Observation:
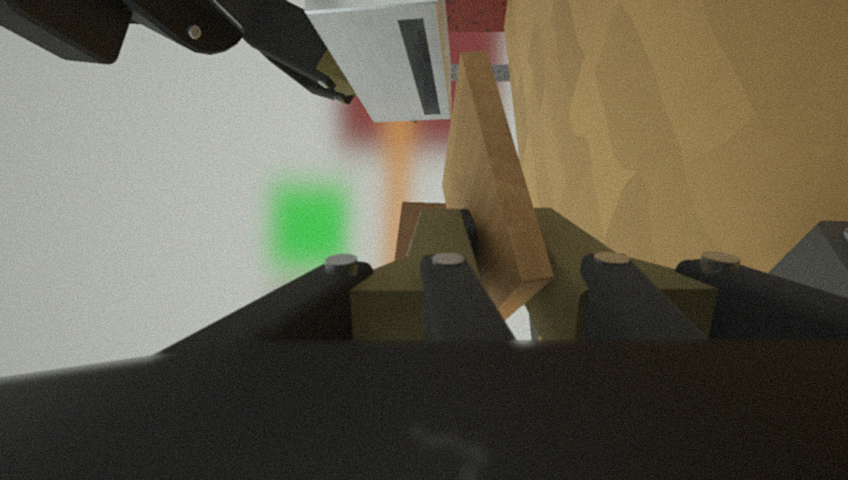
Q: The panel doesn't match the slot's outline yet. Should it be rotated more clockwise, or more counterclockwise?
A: It should be rotated more counterclockwise.

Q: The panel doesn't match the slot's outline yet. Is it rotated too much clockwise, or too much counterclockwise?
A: It's rotated too much clockwise.

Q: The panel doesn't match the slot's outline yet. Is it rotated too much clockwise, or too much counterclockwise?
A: It's rotated too much clockwise.

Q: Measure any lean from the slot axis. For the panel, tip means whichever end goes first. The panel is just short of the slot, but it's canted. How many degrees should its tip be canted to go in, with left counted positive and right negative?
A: -10°

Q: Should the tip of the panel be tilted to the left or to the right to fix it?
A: The tip should be tilted to the right.

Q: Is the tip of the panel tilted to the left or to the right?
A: The tip is tilted to the left.

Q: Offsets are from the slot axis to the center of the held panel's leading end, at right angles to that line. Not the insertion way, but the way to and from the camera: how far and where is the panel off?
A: 8.1 mm too close to the camera

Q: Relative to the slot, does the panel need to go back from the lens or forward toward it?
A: Back from the lens, 8.1 mm.

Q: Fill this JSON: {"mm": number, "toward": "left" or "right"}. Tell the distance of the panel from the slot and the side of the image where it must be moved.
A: {"mm": 9.5, "toward": "left"}

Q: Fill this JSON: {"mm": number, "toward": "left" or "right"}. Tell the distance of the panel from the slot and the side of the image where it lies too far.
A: {"mm": 9.5, "toward": "right"}

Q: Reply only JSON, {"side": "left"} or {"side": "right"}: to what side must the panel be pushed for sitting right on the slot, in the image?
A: {"side": "left"}

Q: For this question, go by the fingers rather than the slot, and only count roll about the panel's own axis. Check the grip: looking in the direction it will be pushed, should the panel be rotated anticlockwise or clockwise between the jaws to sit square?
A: It should be rotated anticlockwise between the jaws.

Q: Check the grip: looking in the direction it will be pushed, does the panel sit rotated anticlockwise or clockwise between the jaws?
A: It sits rotated clockwise between the jaws.

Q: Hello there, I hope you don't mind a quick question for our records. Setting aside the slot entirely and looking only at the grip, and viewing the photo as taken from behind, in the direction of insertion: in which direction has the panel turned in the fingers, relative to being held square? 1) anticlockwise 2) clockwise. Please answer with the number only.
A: 2

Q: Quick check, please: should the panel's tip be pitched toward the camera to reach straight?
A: Yes

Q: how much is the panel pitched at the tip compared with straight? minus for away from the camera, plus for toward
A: -16°
